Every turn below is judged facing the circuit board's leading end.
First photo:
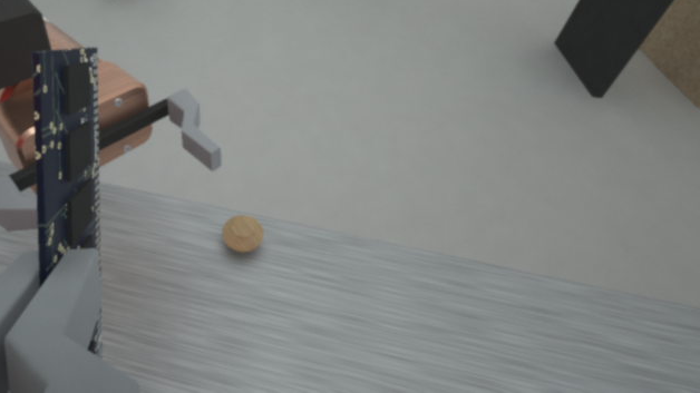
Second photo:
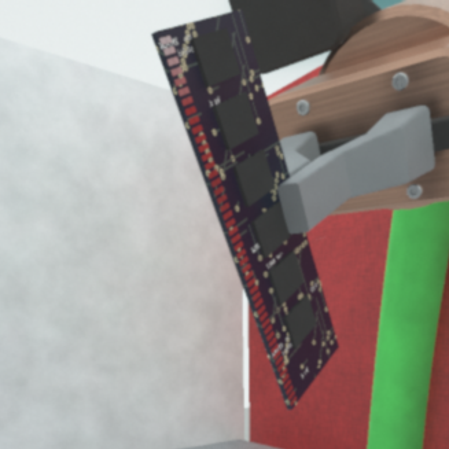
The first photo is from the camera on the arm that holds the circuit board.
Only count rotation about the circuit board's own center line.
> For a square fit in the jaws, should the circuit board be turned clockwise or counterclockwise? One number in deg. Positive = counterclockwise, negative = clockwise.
-3
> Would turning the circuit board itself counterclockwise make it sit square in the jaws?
No
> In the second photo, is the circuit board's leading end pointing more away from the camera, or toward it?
Toward
